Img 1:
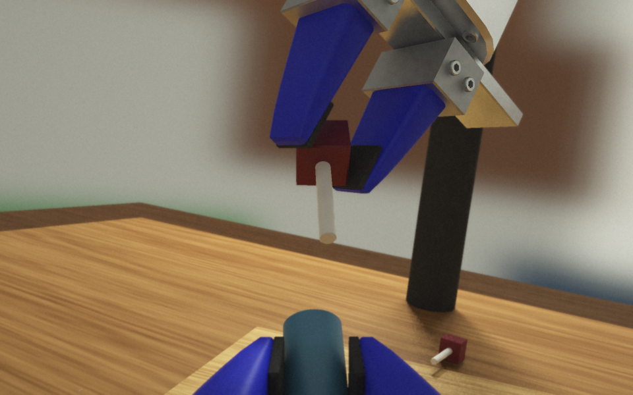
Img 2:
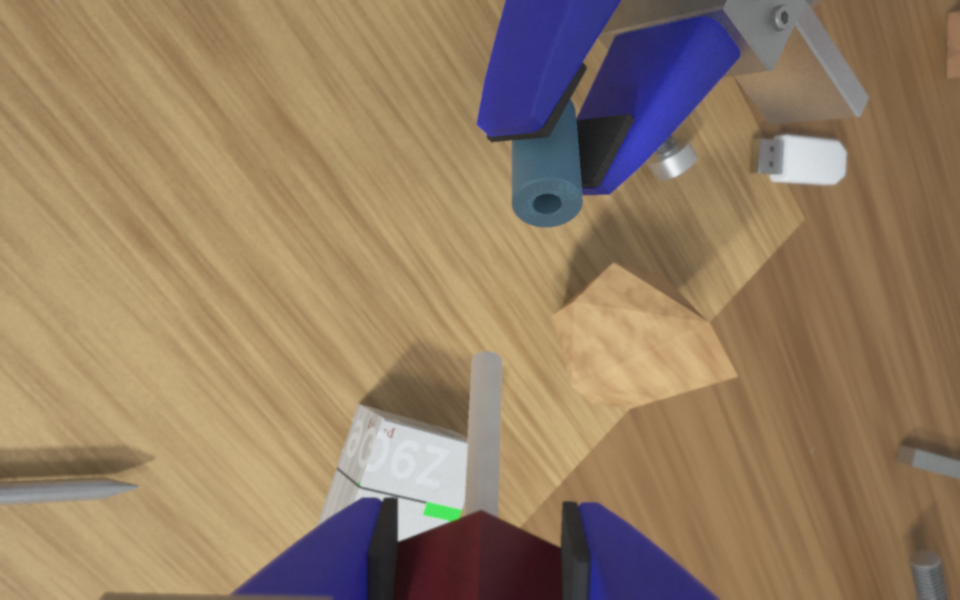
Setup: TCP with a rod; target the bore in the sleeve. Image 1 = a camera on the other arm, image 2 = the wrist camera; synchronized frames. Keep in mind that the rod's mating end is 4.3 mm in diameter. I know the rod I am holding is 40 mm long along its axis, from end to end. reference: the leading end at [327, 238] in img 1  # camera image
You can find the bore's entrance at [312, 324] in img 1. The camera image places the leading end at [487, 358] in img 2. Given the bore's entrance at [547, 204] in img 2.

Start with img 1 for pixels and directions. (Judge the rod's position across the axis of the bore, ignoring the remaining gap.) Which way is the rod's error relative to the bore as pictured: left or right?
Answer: Right

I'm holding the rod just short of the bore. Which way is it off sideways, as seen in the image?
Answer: Right.

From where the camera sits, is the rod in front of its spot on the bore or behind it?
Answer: behind

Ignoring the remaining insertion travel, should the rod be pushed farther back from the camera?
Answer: No.

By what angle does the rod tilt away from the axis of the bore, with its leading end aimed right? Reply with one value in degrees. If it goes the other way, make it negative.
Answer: -1

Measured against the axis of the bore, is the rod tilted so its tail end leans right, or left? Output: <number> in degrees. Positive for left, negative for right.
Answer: -1

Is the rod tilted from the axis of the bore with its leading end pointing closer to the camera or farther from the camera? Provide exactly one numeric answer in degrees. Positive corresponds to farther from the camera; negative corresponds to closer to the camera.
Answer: -1

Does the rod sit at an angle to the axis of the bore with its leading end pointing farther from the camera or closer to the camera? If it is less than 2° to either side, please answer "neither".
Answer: neither
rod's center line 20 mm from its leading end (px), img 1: [324, 184]
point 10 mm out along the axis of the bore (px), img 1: [310, 283]
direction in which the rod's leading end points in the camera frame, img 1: [0.04, 0.69, -0.72]
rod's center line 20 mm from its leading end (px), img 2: [482, 488]
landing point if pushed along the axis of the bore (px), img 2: [489, 210]
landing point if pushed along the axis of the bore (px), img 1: [337, 344]
